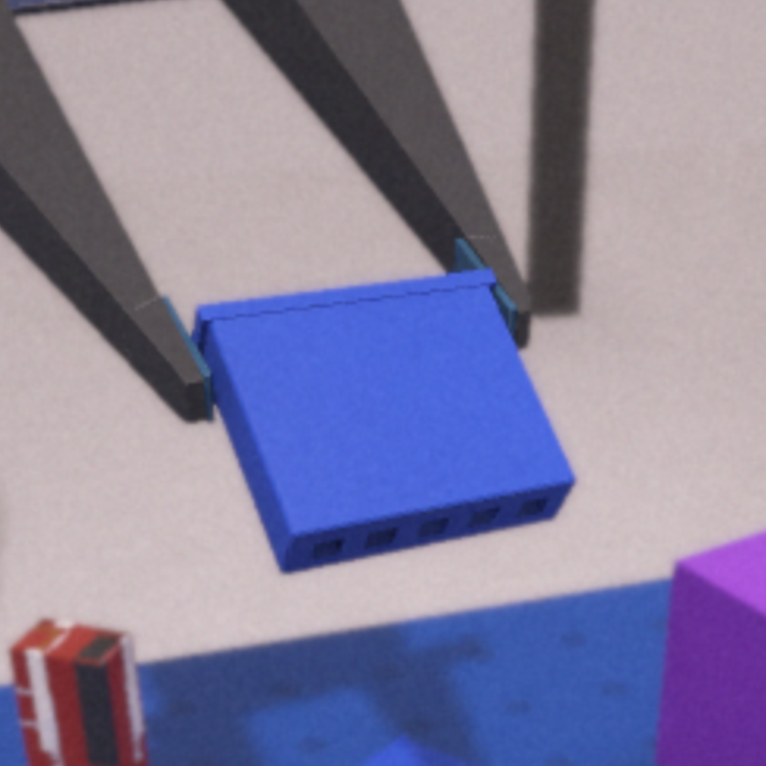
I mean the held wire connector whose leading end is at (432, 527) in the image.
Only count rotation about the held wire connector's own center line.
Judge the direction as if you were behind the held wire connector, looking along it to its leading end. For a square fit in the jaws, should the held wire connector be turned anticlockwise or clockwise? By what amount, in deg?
Clockwise, 5°
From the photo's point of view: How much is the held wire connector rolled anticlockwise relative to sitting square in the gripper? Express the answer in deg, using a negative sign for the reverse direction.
-5
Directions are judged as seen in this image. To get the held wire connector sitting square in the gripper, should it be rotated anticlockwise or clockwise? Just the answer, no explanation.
Anticlockwise
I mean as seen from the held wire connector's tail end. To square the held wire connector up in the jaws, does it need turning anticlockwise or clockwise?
Clockwise
